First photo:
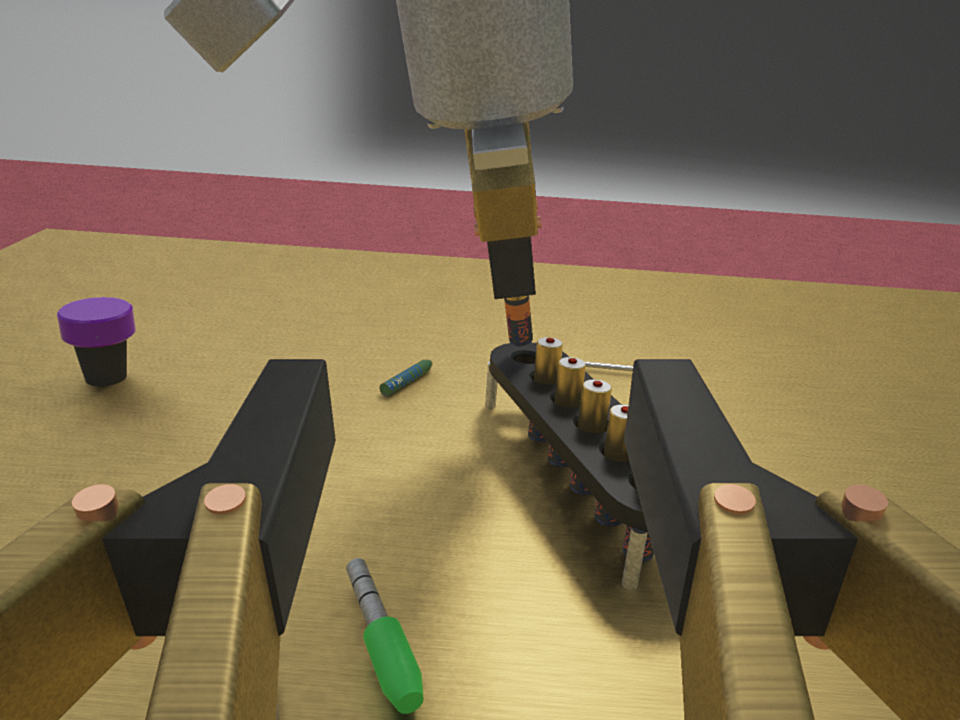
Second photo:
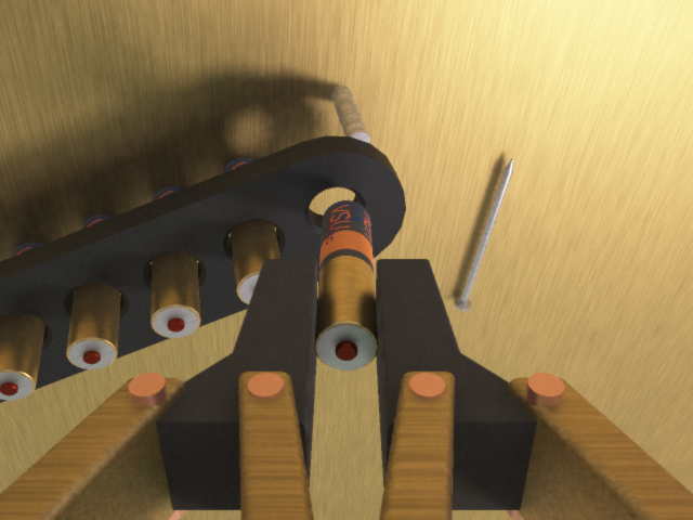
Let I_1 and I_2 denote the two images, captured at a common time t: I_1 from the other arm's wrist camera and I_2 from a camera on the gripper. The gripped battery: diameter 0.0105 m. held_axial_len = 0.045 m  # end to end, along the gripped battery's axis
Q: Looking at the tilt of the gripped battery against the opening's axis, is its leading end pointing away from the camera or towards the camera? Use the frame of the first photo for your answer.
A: Away

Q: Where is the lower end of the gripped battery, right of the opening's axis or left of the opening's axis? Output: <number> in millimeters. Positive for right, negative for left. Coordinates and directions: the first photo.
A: -3.2

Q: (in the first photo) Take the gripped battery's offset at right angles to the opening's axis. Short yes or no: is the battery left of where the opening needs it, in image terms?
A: Yes

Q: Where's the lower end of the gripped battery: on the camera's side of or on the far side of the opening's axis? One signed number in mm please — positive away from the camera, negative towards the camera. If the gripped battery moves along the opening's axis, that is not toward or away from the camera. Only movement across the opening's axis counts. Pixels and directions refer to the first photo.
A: 0.7

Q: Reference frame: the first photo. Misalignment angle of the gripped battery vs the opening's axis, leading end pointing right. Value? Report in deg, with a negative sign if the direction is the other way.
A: 9

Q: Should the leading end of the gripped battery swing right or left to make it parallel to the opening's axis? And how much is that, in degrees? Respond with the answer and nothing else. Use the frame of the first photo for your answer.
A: 9° left
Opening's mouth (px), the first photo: (526, 356)
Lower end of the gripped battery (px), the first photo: (521, 339)
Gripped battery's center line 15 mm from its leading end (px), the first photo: (518, 310)
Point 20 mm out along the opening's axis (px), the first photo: (531, 313)
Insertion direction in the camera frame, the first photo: [-0.06, 0.91, 0.42]
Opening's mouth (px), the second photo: (335, 212)
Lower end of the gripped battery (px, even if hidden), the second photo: (346, 221)
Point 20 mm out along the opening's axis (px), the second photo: (353, 270)
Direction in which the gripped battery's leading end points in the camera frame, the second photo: [0.00, -0.52, 0.85]
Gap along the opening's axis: 7.5 mm
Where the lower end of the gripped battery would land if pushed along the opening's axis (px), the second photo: (340, 200)
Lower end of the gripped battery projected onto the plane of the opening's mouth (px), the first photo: (519, 355)

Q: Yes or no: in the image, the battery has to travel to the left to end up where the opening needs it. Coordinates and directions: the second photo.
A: Yes

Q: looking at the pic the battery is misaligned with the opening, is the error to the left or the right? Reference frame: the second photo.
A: to the right
